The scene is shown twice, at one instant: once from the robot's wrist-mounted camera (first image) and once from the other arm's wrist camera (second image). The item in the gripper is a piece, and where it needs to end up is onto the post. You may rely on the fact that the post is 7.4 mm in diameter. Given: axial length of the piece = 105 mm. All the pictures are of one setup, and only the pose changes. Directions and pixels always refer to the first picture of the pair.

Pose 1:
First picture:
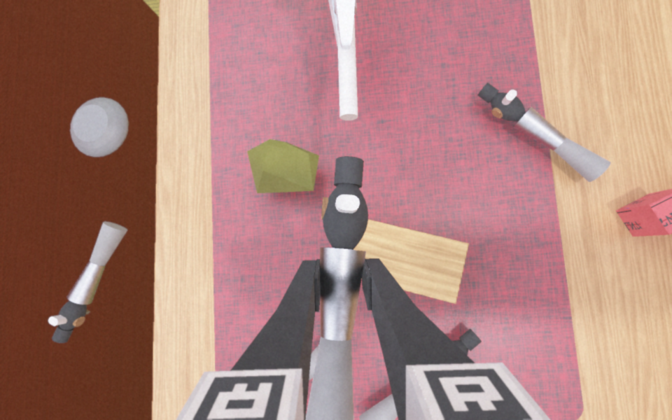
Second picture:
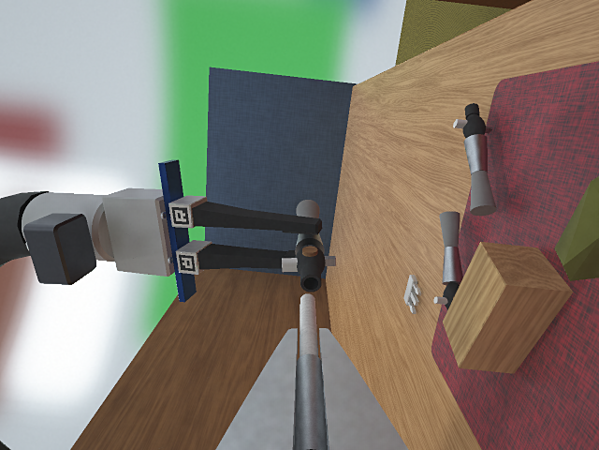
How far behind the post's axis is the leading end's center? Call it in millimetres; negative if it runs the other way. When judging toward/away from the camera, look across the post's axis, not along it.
2.0
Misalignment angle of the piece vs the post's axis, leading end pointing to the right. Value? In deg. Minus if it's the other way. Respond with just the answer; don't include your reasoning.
6.1
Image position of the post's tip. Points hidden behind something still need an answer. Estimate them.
(348, 117)
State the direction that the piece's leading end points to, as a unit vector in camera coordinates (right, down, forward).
[0.08, -0.99, 0.13]
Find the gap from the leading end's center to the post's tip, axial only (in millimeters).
17.7

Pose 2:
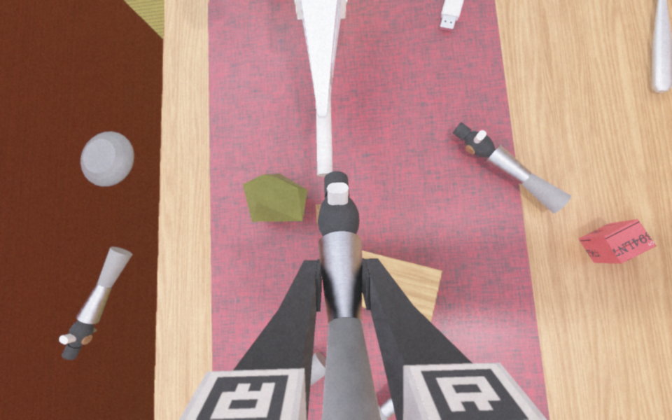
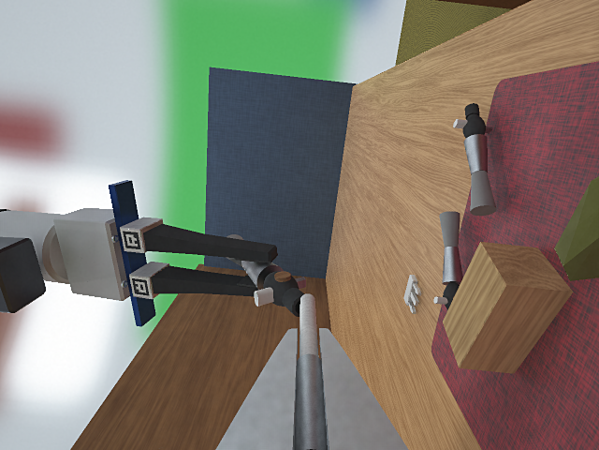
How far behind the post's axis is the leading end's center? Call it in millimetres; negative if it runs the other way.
-3.0
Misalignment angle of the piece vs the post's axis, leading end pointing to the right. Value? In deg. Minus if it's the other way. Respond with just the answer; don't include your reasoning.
-1.1
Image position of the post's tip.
(325, 175)
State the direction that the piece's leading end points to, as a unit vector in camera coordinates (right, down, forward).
[-0.05, -0.79, 0.61]
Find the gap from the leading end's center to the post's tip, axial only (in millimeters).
2.9

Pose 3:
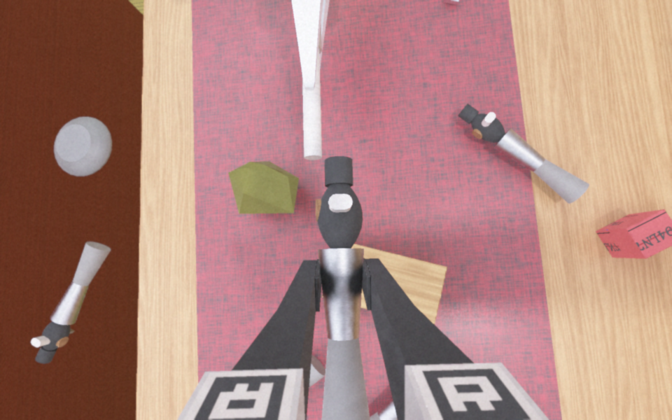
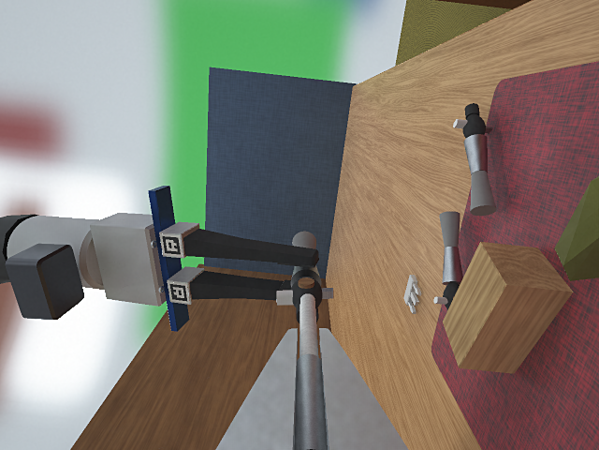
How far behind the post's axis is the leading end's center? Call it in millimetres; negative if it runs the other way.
-0.5
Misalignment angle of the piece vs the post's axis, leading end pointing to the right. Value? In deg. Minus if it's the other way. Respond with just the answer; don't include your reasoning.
0.2
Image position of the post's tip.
(313, 157)
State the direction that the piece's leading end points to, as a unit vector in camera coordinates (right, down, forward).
[-0.03, -0.99, 0.13]
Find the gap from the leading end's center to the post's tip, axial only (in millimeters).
1.3

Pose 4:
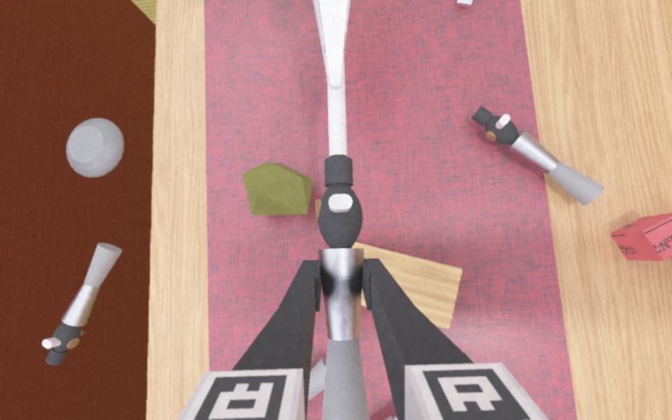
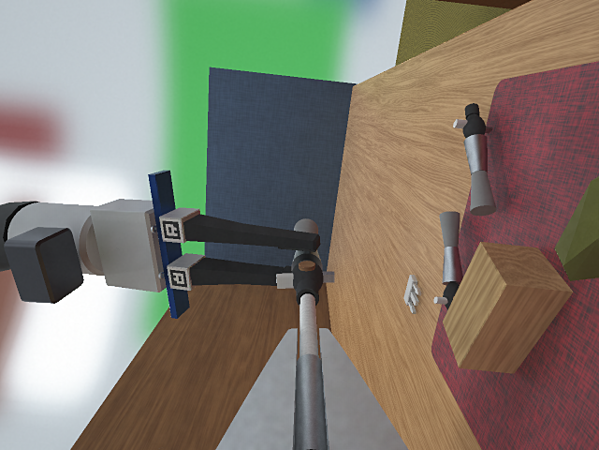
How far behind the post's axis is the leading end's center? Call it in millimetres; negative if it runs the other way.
0.0
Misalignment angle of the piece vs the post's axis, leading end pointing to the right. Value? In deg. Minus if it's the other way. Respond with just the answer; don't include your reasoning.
0.0
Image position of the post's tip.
(338, 156)
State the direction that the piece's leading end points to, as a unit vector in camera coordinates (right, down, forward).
[-0.03, -0.99, 0.13]
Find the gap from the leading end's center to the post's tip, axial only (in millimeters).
1.3

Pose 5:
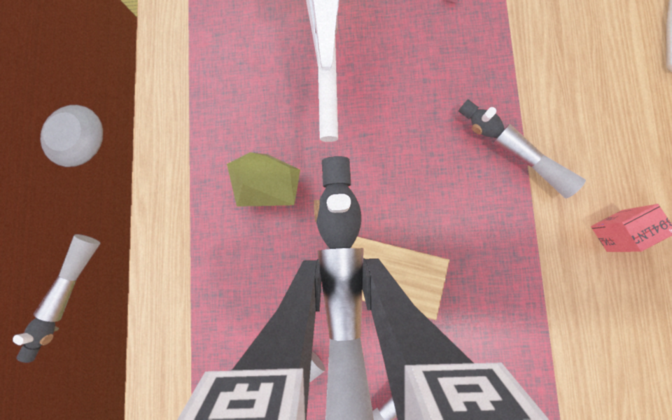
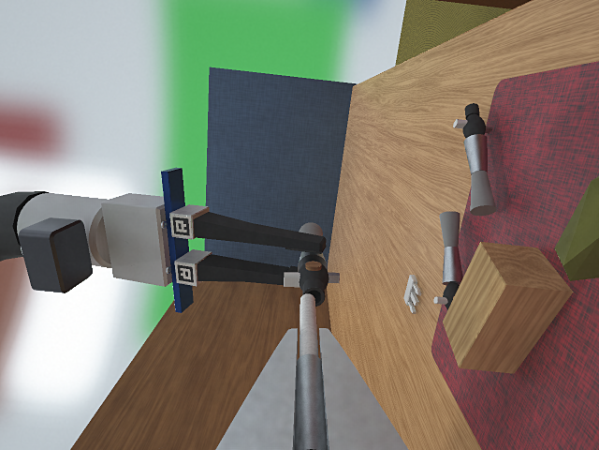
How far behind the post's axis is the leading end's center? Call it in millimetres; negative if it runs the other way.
3.5
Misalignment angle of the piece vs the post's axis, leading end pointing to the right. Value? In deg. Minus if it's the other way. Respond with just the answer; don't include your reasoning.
-1.4
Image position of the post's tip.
(328, 138)
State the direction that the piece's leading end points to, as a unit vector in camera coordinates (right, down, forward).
[-0.05, -0.99, 0.13]
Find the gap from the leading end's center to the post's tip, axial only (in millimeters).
7.9

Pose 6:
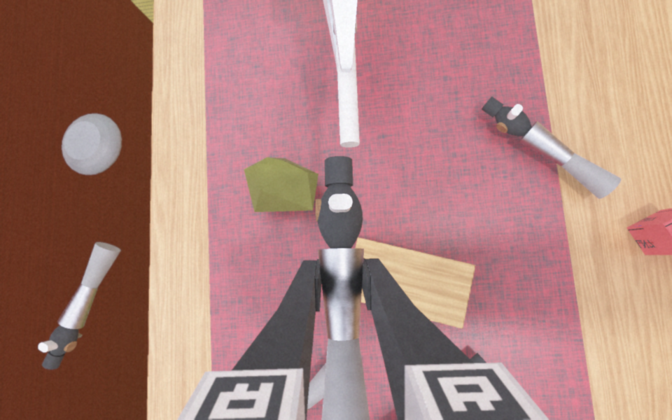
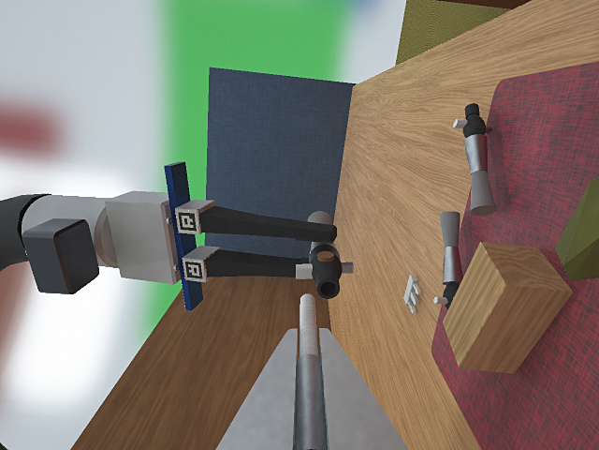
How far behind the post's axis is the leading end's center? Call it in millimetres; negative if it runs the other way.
10.4
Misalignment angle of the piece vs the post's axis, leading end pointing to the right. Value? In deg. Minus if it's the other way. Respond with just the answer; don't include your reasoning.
0.5
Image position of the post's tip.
(349, 144)
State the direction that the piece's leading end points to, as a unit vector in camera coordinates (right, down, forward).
[-0.03, -0.99, 0.13]
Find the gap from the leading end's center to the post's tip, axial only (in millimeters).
3.0
